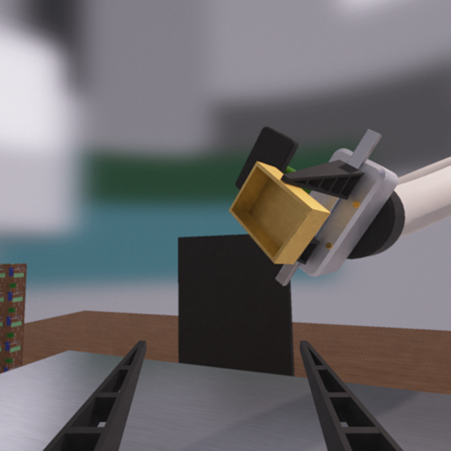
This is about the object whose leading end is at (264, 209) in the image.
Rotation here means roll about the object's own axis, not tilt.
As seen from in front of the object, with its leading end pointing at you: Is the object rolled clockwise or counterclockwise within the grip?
Clockwise
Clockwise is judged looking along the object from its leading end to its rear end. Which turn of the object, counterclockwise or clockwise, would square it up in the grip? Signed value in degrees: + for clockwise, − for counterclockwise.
-4
